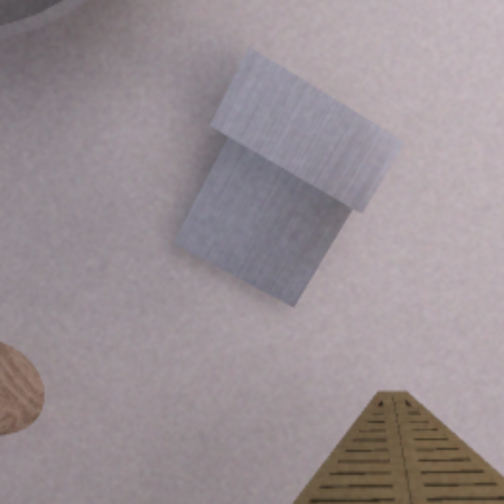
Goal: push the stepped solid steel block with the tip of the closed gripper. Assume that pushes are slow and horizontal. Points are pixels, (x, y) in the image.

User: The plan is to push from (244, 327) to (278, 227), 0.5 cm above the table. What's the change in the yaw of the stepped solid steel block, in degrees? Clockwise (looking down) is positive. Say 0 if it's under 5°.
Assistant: 0
